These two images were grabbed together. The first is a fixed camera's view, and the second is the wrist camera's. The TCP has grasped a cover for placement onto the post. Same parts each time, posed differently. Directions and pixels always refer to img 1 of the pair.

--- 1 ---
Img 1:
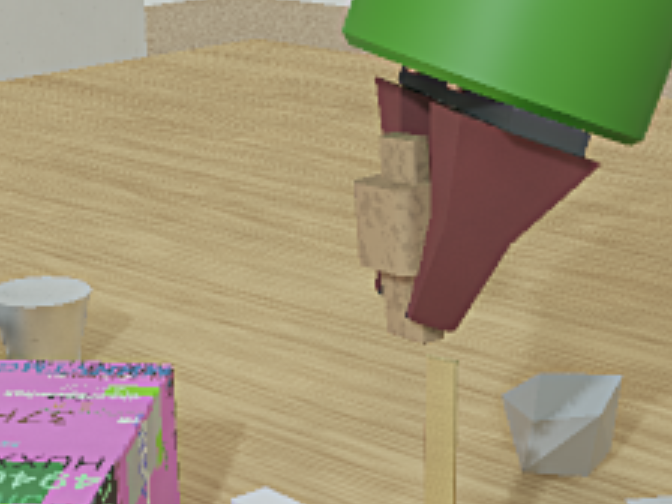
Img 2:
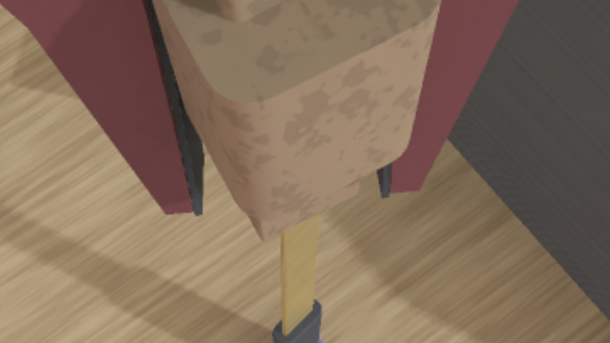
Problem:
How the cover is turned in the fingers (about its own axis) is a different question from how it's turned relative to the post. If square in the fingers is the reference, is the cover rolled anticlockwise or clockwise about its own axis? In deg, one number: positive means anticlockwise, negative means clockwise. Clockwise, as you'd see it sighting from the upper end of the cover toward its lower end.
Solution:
+23.1

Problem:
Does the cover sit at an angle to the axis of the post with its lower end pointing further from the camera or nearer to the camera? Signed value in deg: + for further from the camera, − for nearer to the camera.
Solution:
-1.4

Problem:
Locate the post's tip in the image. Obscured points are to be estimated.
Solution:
(442, 357)

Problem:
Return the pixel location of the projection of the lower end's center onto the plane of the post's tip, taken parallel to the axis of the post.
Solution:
(415, 358)

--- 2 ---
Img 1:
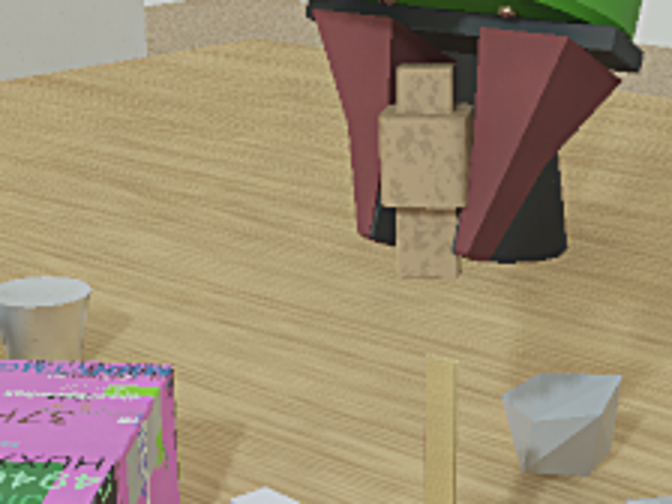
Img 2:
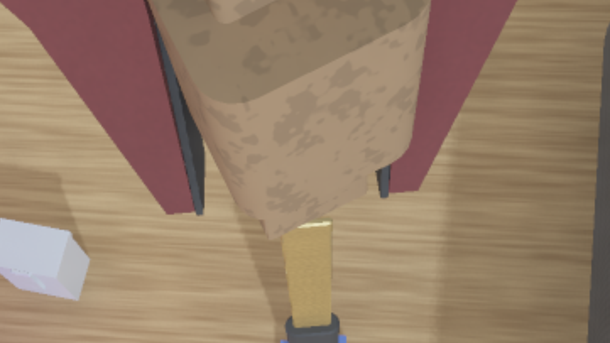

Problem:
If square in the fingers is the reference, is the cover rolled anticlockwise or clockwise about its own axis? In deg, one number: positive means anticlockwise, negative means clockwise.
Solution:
+21.1

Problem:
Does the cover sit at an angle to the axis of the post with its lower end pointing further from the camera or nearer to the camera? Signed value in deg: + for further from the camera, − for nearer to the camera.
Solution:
-1.1

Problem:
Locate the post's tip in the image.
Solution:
(442, 357)

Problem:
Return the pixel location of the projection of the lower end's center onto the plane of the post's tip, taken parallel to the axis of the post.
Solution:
(428, 366)
